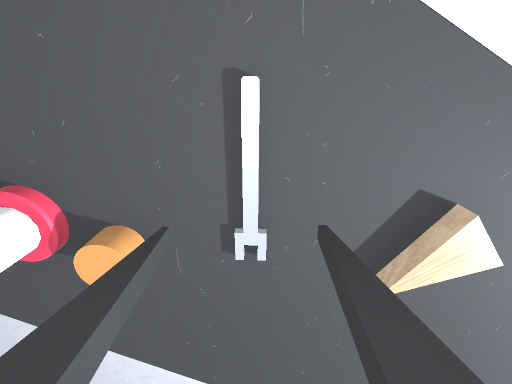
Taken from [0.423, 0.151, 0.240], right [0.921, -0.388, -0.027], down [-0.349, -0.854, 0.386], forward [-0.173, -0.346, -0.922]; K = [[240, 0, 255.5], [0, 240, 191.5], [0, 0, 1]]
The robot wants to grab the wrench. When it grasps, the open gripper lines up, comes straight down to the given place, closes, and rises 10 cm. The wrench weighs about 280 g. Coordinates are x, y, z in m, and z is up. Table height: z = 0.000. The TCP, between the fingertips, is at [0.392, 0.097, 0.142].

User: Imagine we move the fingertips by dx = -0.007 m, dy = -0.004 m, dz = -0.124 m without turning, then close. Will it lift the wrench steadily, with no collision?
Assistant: No.
